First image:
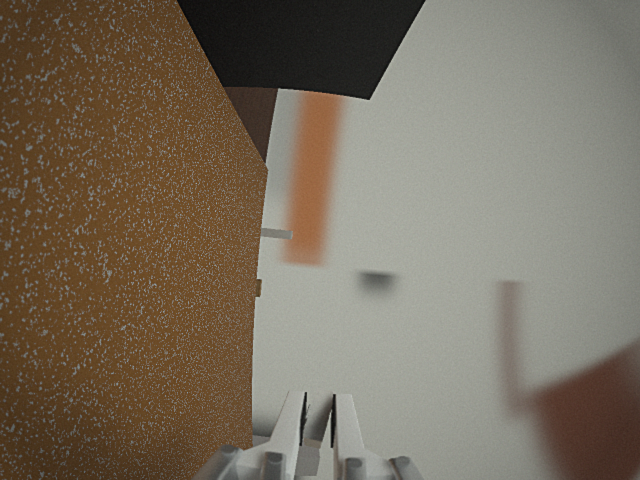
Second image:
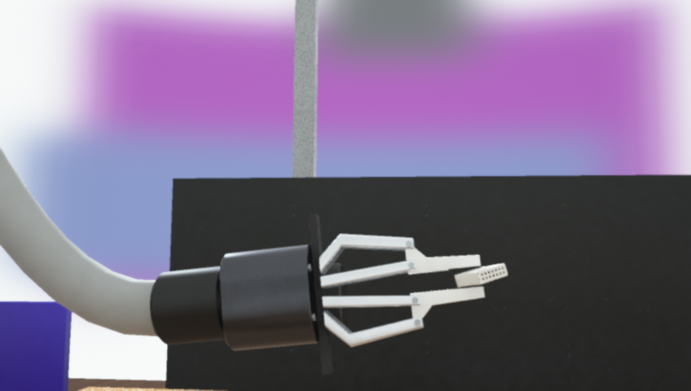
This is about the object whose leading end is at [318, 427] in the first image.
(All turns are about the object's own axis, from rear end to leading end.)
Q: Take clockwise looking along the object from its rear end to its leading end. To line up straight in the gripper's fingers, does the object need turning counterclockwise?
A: yes
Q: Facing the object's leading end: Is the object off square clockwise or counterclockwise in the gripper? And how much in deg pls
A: counterclockwise, 11°
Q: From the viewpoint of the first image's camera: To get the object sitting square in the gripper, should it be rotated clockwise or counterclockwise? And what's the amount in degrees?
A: counterclockwise, 11°
